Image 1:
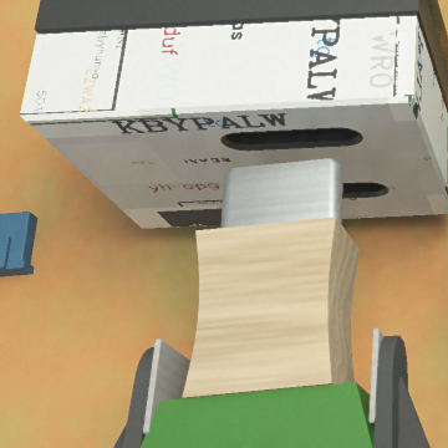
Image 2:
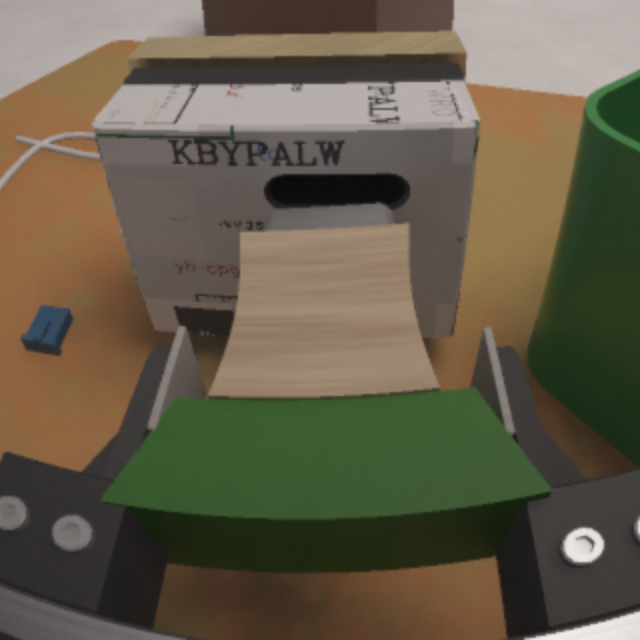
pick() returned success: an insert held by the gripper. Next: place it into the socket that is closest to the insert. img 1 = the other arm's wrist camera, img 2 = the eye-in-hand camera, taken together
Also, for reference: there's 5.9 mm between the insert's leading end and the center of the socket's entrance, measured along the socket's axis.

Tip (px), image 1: [284, 167]
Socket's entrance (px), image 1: [292, 139]
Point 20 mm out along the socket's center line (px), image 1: [284, 226]
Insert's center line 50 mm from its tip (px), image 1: [273, 402]
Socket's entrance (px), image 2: [336, 193]
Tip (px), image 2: [328, 215]
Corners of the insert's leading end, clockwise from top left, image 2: [268, 209], [387, 202], [387, 219], [271, 226]
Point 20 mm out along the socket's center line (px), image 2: [333, 257]
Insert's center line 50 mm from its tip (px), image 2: [328, 435]
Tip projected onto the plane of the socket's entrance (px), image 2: [329, 197]
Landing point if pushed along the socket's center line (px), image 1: [286, 142]

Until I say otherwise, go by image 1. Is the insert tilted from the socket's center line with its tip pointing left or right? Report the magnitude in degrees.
Left, 2°

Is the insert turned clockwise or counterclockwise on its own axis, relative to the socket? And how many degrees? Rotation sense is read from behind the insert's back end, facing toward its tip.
Counterclockwise, 2°

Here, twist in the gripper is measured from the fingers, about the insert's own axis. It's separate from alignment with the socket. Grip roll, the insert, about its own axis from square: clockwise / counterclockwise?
Counterclockwise

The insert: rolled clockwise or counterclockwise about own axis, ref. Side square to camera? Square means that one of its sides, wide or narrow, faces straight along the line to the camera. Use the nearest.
Counterclockwise

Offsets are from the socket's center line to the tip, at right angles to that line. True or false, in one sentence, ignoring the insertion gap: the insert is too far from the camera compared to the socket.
True, it is too far from the camera.

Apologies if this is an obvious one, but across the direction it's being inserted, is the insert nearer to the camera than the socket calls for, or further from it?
further
